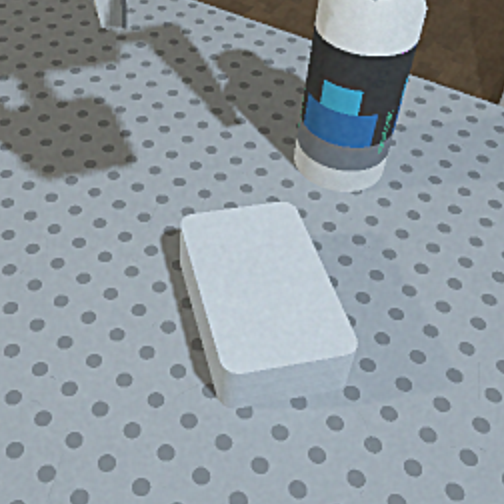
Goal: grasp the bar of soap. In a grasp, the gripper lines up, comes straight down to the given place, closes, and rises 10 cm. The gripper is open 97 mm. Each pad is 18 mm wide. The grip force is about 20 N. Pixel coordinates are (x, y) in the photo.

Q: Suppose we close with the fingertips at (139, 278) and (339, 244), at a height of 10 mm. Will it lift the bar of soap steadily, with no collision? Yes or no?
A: Yes
